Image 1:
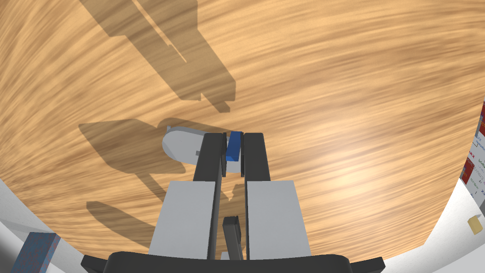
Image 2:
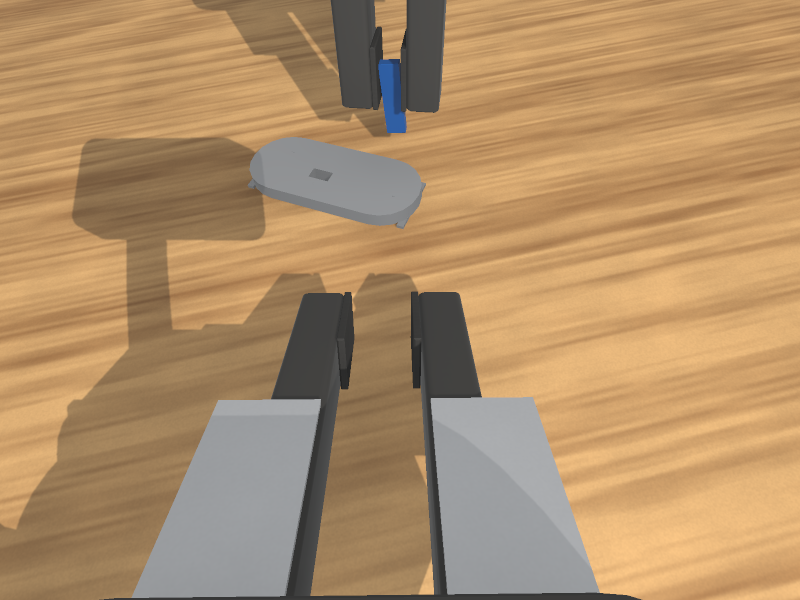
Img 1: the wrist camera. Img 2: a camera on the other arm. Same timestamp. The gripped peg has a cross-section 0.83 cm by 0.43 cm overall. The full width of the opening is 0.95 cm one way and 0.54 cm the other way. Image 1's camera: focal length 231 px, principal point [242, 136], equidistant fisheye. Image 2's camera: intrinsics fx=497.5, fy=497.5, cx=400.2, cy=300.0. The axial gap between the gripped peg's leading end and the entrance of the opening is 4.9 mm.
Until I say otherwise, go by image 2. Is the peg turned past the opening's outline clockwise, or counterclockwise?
counterclockwise
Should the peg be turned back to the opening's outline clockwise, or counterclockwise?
clockwise
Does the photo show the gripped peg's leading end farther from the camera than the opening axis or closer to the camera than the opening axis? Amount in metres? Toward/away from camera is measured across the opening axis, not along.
Farther, 0.0161 m
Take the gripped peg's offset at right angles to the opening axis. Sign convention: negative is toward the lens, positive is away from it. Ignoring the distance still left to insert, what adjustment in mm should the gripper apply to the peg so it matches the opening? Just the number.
-16.1
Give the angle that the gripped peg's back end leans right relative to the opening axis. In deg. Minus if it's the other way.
-2
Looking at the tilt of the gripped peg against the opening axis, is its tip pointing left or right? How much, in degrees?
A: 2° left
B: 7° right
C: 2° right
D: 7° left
C
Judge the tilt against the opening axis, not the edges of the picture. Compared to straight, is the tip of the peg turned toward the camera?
Yes
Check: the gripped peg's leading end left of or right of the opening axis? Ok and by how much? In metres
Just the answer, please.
Right, 0.0363 m
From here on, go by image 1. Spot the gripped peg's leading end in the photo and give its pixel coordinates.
[236, 133]
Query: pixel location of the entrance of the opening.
[201, 154]
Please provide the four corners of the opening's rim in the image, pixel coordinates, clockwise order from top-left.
[196, 150], [207, 152], [206, 157], [195, 155]
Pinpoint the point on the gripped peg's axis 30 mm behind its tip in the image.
[232, 157]
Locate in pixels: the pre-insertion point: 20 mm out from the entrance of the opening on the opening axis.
[197, 170]
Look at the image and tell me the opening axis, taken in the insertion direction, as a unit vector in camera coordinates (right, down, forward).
[0.02, -0.59, 0.81]
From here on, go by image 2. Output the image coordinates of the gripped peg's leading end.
[397, 130]
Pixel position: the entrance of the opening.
[320, 174]
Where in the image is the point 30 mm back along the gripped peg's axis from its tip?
[389, 64]
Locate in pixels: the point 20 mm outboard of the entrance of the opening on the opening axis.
[311, 137]
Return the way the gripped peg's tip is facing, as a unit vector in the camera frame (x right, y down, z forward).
[0.10, 0.61, 0.79]
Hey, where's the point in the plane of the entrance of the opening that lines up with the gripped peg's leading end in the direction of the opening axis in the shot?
[397, 139]
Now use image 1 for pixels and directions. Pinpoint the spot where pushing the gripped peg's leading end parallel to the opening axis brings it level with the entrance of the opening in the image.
[237, 129]
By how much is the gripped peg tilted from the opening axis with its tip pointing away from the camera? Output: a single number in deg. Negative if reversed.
4
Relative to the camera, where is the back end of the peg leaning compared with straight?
Toward the camera
